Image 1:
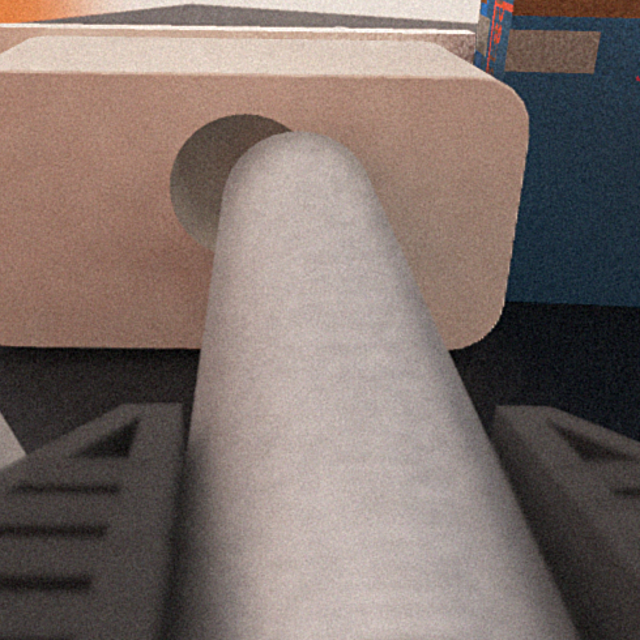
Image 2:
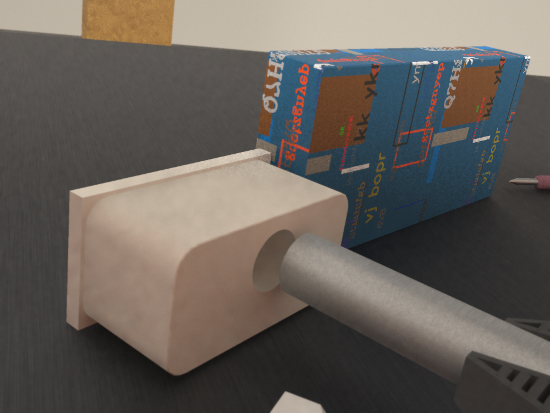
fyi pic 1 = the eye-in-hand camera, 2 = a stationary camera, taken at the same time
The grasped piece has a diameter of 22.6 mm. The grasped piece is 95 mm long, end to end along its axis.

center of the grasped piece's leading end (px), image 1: [297, 206]
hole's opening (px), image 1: [244, 188]
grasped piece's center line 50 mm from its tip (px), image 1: [320, 364]
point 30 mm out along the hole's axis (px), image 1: [245, 259]
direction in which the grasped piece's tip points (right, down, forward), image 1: [0.01, -0.39, 0.92]
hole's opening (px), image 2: [274, 260]
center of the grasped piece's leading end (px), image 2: [300, 263]
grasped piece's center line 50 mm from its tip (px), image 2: [427, 326]
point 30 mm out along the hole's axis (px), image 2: [347, 297]
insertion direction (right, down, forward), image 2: [-0.77, -0.34, 0.55]
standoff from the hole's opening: 5.2 mm
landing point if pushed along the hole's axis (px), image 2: [288, 257]
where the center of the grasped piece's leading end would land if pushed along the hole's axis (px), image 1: [295, 195]

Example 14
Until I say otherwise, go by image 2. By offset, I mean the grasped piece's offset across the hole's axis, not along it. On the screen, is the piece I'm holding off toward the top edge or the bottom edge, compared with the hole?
top

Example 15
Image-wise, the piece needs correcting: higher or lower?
Lower

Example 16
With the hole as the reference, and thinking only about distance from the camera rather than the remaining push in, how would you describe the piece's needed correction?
Closer to the camera

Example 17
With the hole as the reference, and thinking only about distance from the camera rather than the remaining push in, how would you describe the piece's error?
Further from the camera than the target

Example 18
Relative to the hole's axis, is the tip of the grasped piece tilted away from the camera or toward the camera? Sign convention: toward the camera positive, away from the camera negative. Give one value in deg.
-1

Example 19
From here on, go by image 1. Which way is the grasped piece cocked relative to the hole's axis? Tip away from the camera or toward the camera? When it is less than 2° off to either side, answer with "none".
none
